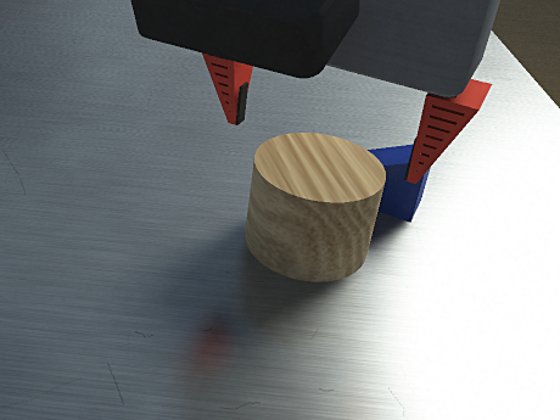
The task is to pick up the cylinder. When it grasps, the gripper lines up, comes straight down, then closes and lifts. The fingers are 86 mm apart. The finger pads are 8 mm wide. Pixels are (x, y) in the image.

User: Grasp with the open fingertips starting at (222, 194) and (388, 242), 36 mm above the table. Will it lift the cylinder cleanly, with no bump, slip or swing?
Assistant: No.
